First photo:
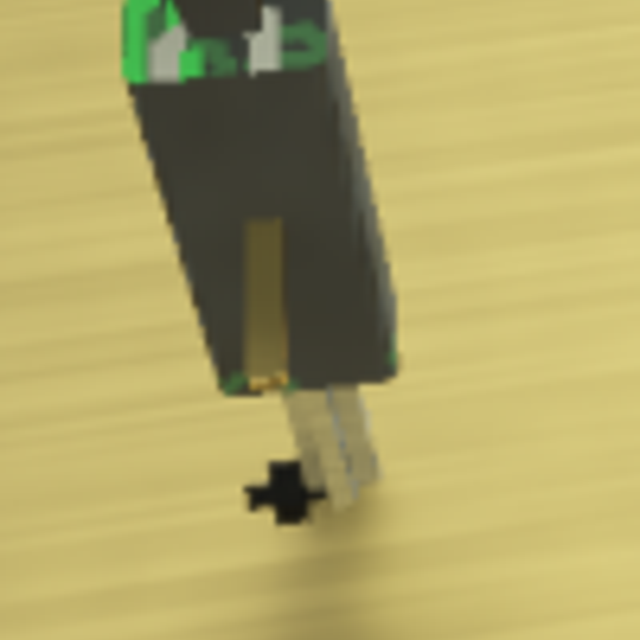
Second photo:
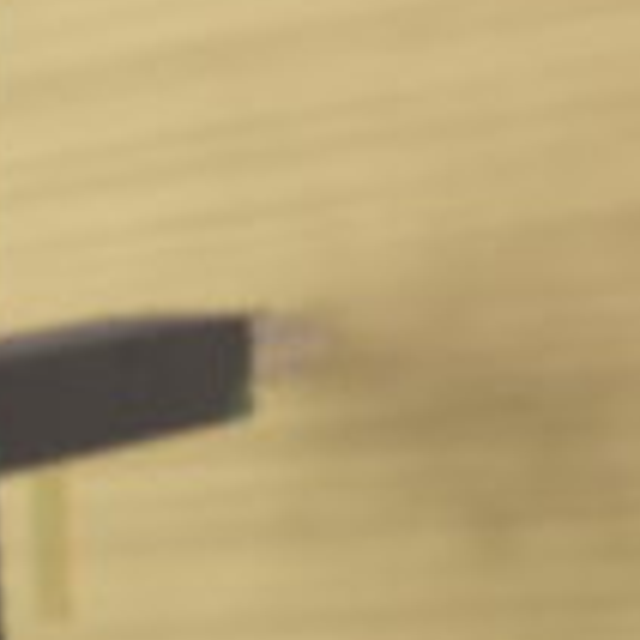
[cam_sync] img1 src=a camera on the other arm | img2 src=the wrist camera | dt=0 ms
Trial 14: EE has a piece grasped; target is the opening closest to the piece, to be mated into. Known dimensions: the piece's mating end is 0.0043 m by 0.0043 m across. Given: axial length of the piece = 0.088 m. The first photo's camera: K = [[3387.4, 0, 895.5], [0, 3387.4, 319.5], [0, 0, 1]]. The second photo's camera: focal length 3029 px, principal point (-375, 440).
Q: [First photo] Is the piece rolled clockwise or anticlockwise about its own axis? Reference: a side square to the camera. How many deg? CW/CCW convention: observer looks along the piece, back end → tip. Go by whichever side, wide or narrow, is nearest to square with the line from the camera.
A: Unclear from this view: probably between 32° clockwise and 4° clockwise. I'd look again from closer, or from another side.
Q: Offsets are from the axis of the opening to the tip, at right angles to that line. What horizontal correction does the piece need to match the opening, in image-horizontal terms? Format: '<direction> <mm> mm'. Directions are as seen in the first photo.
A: left 3 mm
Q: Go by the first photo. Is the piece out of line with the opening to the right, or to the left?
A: right
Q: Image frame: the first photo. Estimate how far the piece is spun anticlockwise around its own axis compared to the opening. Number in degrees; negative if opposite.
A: -7
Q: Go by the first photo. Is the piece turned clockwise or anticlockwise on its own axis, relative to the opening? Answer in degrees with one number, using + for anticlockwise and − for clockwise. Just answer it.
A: -7
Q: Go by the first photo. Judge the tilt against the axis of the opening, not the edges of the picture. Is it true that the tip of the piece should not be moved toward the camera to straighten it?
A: No
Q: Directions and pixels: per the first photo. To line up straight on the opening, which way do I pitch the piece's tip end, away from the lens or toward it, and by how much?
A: Toward the lens, 8°
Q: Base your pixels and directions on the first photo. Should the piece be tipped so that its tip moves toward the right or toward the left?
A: Its tip should move toward the left.
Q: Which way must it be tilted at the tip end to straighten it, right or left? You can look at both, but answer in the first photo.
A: left
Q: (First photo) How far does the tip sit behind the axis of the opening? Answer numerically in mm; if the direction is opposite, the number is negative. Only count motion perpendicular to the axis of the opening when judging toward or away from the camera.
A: 0
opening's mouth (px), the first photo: (289, 491)
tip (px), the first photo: (344, 478)
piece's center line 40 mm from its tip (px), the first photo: (232, 51)
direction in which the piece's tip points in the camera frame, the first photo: [0.01, 0.57, 0.82]
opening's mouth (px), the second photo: (256, 348)
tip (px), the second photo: (299, 342)
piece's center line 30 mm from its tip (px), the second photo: (40, 395)
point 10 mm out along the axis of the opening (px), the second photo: (184, 341)
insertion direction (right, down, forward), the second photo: [0.62, 0.02, 0.78]
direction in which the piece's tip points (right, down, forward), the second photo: [0.67, -0.13, 0.74]
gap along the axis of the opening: 0 mm
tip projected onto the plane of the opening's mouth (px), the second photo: (302, 342)
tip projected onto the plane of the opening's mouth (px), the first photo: (344, 483)
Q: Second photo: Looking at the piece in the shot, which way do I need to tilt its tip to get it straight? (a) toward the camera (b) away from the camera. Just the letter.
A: b
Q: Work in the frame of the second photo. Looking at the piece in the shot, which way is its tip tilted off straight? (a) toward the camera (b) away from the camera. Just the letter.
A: a
